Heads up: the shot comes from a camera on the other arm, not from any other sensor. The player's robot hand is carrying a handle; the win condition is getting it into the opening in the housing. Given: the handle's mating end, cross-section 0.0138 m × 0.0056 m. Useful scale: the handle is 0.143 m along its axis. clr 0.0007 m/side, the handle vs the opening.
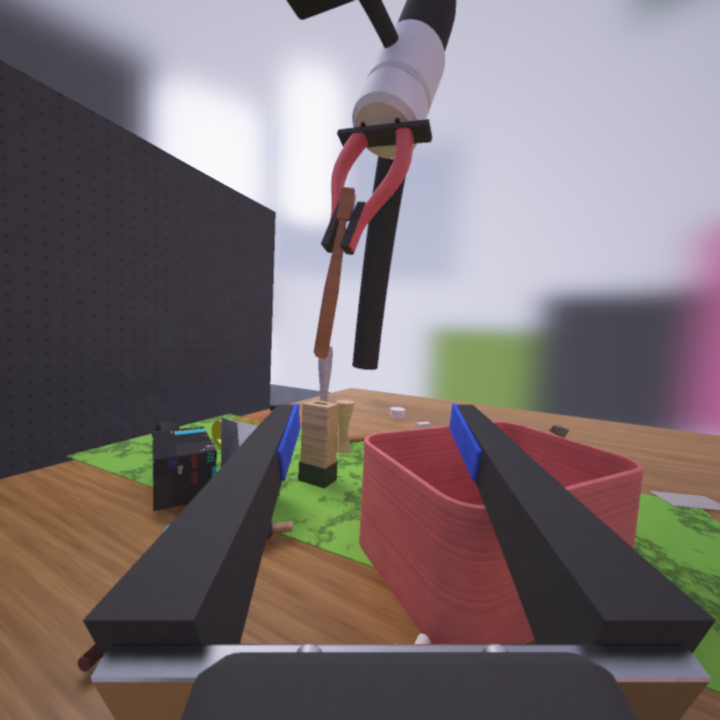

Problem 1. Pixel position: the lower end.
(320, 357)
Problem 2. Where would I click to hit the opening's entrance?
(320, 403)
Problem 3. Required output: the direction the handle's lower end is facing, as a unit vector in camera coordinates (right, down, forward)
[-0.18, 0.97, 0.14]
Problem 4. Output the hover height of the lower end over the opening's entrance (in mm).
41.8
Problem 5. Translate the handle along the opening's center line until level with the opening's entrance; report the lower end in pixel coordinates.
(318, 404)
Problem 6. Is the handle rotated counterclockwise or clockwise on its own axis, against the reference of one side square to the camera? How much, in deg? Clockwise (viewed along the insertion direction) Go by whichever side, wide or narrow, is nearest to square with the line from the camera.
Unclear from this view: probably between 28 degrees clockwise and 3 degrees counterclockwise. I'd look again from closer, or from another side.
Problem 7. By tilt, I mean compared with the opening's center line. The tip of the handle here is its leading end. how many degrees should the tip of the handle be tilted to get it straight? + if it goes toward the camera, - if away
+5°
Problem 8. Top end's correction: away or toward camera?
away
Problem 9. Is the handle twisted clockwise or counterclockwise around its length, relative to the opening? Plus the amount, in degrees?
Unclear from this view: probably between 10 degrees counterclockwise and 41 degrees counterclockwise. I'd look again from closer, or from another side.
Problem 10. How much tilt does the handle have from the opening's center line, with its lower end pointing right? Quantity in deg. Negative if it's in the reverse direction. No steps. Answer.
-7
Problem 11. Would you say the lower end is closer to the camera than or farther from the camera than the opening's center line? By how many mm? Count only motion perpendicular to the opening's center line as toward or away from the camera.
Can't tell exactly from this view: somewhere between 16.0 mm closer and 2.0 mm farther. I'd look again from closer, or from another side.
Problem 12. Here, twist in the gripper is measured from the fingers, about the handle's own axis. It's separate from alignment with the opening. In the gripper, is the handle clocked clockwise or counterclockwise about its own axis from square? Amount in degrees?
Can't tell exactly from this view: somewhere between 5 degrees clockwise and 25 degrees counterclockwise. A closer look or another angle would help.
